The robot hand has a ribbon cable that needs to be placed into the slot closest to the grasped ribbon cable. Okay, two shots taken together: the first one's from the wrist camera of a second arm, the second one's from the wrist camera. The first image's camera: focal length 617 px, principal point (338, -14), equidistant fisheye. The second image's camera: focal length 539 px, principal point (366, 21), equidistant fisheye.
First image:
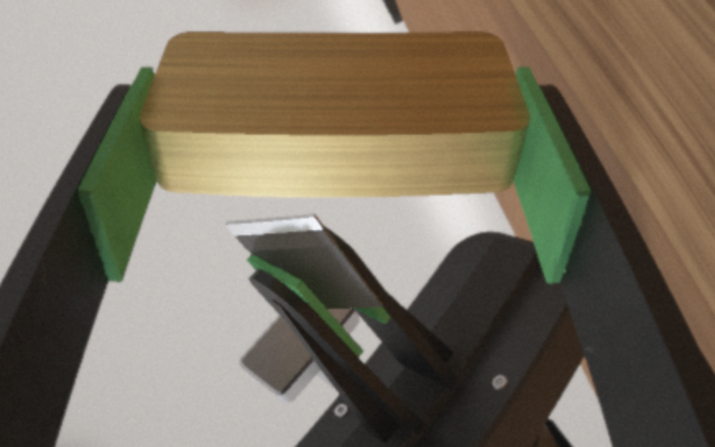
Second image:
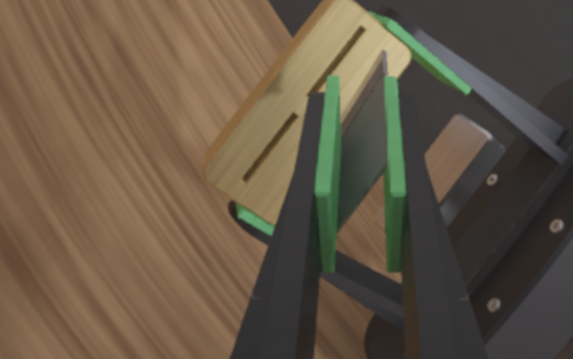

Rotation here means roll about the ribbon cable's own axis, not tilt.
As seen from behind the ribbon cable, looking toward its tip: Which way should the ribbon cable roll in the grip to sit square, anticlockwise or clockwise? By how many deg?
28° anticlockwise

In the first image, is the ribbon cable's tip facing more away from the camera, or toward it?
toward

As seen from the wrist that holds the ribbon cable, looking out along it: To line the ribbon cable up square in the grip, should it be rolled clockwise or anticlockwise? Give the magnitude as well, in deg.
28° anticlockwise

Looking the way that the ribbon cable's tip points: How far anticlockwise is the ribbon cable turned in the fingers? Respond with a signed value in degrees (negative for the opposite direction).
-28

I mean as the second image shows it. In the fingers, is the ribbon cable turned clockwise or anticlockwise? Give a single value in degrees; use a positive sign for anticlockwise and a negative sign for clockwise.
-28
